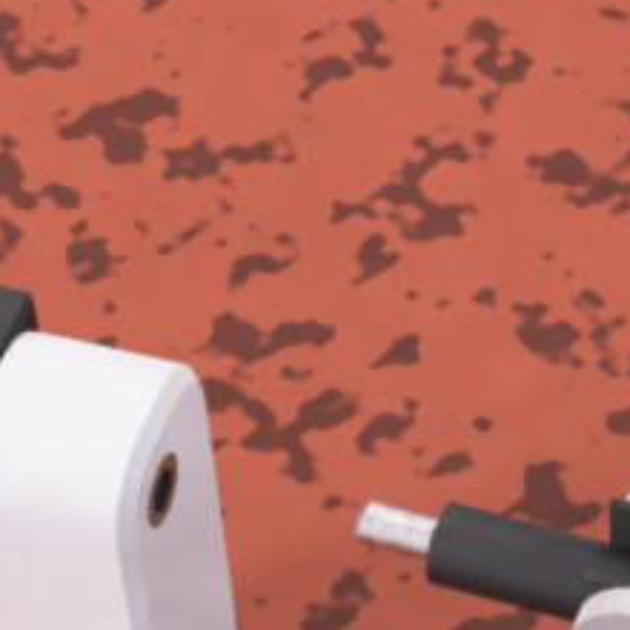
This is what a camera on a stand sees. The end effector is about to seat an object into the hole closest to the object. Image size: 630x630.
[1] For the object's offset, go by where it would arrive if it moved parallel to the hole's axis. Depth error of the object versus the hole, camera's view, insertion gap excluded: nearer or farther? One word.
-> nearer
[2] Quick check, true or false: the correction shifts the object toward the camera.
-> False
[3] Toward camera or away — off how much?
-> 2.6 mm toward the camera.
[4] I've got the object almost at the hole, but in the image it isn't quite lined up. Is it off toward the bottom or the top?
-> top
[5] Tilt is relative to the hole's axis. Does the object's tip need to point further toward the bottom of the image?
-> Yes
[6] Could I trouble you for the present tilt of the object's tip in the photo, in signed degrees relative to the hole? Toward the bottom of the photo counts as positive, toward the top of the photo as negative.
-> -2°
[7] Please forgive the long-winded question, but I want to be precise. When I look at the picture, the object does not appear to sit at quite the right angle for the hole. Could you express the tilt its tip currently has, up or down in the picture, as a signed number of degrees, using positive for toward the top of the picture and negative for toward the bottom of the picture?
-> +2°
